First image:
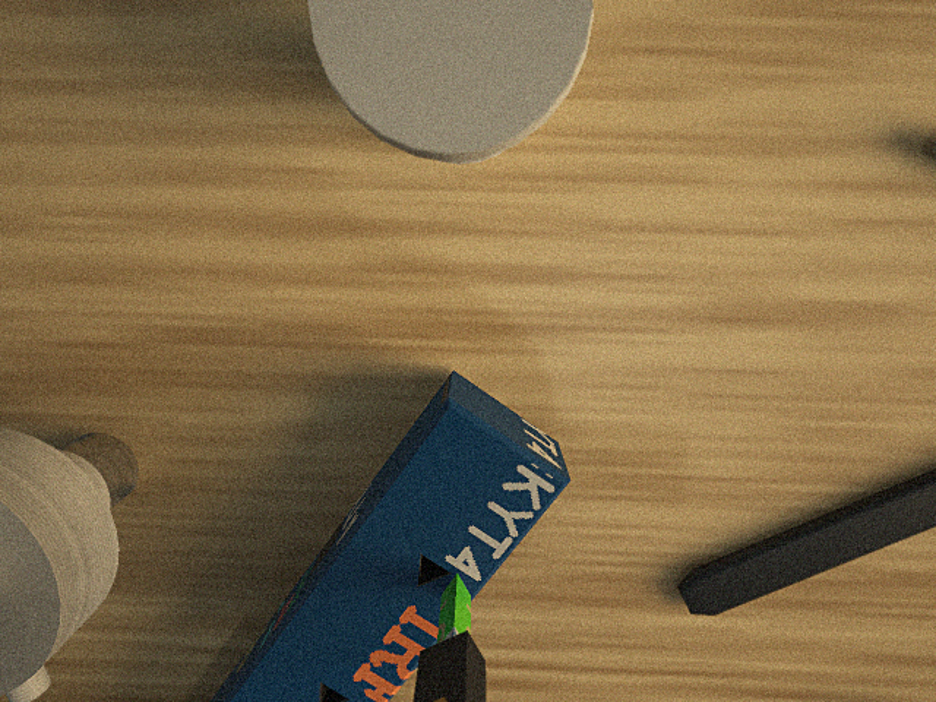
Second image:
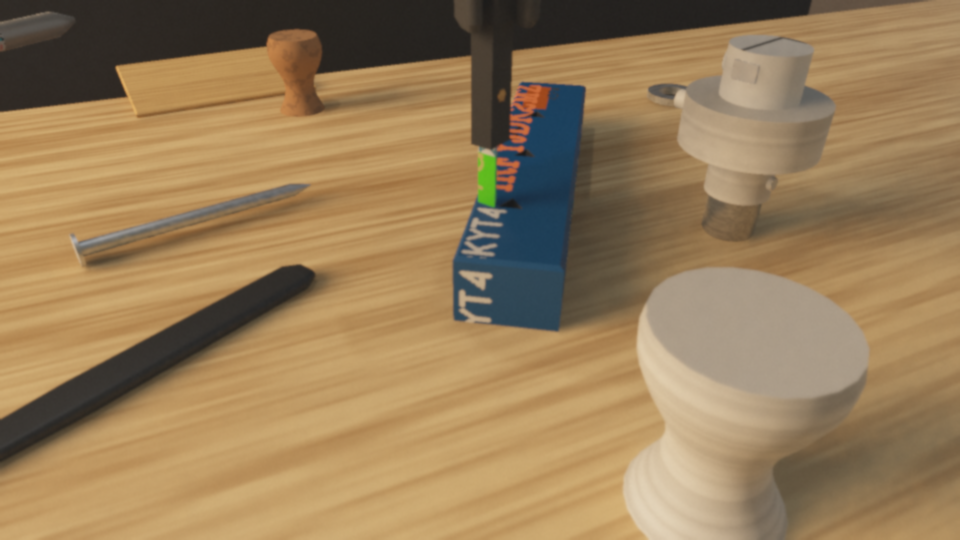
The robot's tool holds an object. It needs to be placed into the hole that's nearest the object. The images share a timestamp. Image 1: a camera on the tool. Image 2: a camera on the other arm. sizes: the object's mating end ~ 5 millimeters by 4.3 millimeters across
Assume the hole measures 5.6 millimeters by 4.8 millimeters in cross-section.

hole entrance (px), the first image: [430, 571]
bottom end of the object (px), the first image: [456, 587]
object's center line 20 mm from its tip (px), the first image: [451, 677]
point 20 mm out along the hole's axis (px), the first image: [418, 658]
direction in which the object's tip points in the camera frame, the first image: [0.02, -0.23, 0.97]
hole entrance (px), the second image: [510, 204]
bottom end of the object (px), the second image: [489, 202]
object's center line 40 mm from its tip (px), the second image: [492, 37]
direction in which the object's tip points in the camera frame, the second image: [-0.01, 0.83, 0.55]
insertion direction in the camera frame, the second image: [-0.01, 0.84, 0.55]
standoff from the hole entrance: 0.2 mm
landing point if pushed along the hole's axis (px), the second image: [489, 203]
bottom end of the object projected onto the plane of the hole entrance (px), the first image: [456, 586]
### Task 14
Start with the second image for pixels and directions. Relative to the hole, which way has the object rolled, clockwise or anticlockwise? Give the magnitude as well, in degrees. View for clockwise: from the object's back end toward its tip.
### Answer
clockwise, 27 degrees
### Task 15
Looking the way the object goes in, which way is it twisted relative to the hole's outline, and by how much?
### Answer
Clockwise, 27°
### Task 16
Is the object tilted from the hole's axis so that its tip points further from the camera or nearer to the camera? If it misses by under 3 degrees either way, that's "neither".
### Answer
neither
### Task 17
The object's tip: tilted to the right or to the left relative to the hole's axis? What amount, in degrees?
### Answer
0 degrees
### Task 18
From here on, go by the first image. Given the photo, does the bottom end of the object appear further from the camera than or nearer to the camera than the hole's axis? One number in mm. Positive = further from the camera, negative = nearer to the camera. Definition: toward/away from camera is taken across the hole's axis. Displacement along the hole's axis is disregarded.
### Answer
2.4
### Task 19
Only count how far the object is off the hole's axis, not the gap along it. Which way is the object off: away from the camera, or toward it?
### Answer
away
